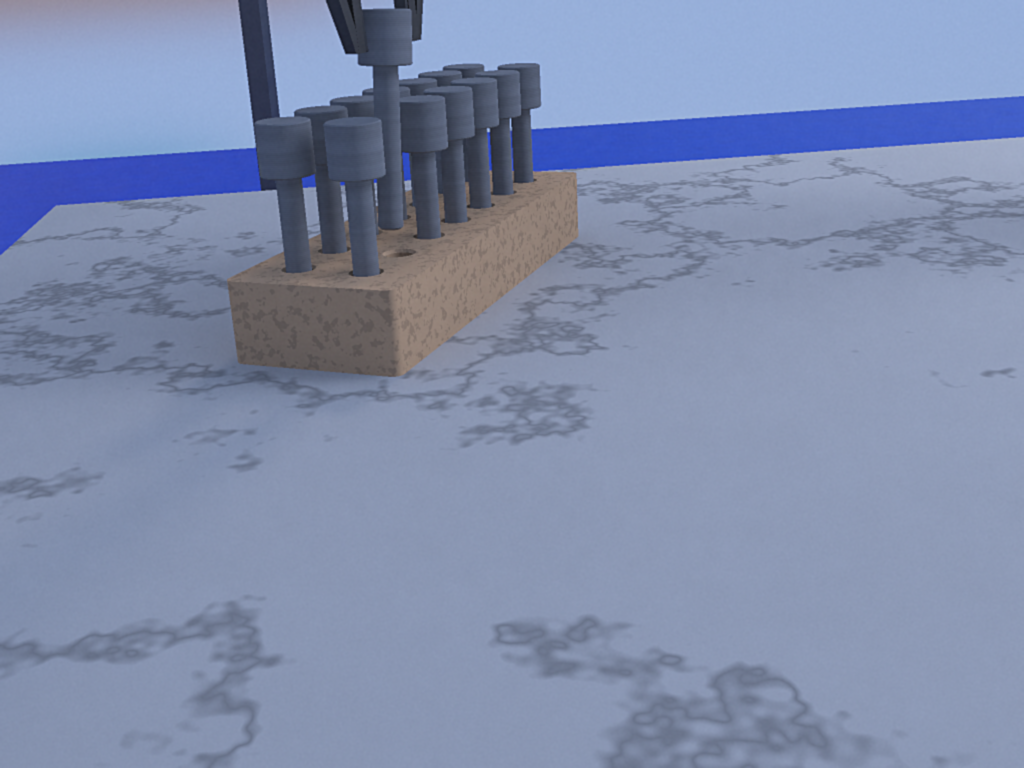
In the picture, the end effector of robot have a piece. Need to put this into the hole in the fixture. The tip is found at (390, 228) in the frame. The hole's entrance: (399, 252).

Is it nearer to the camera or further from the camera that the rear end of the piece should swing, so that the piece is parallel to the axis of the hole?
Nearer

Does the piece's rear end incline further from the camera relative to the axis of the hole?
Yes

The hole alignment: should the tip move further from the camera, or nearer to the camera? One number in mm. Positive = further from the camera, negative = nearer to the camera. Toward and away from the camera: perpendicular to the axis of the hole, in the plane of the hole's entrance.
1.9

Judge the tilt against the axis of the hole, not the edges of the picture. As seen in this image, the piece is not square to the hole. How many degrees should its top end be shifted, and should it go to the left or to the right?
3 degrees, to the left

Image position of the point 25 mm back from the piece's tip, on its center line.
(388, 158)

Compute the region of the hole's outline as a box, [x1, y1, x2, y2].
[385, 249, 413, 256]

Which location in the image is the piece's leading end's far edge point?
(390, 226)

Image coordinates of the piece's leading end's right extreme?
(400, 228)

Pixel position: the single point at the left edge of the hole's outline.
(385, 254)

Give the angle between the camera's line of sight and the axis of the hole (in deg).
76

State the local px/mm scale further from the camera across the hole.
0.7

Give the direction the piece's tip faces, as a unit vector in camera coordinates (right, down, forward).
[0.00, 0.95, 0.31]

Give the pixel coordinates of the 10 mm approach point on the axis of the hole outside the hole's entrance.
(397, 225)

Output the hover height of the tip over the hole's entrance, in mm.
9.6

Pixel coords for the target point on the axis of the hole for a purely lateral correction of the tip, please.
(397, 227)

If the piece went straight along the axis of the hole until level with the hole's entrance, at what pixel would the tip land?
(393, 254)
